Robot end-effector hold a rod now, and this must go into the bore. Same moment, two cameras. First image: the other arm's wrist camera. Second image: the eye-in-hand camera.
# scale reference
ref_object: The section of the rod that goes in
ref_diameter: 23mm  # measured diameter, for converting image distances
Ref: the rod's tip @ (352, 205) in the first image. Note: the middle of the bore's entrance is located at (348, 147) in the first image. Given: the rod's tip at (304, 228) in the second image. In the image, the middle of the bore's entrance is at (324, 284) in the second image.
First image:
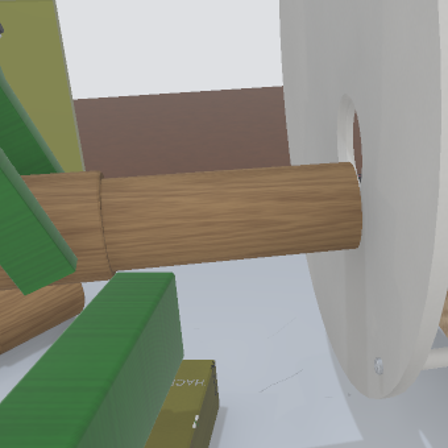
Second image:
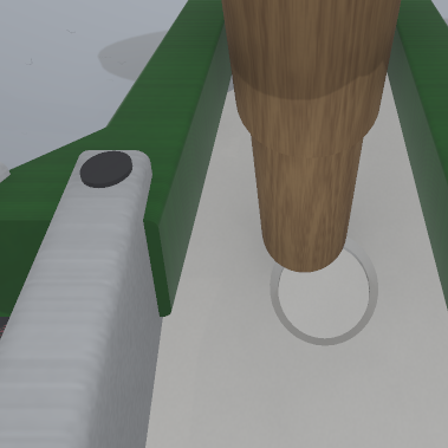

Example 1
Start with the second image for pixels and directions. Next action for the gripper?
Shift the rod 5 mm right and 14 mm towards the camera. Then guide it straight in.

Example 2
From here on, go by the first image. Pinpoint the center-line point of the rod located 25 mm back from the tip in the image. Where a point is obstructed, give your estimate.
(257, 213)

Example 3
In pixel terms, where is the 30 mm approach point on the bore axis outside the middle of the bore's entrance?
(233, 155)

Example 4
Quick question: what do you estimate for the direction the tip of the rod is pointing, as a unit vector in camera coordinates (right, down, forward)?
[0.97, -0.11, 0.21]

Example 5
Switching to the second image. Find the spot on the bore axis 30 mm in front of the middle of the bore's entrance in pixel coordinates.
(326, 237)

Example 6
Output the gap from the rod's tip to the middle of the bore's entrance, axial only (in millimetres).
0

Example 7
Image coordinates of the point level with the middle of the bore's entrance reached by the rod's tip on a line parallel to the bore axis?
(304, 228)

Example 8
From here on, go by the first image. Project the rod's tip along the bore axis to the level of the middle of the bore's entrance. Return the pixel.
(353, 205)

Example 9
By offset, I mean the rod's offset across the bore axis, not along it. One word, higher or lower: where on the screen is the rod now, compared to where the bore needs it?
lower

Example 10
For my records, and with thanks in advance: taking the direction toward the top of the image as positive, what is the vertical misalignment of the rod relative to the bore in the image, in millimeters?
-15 mm
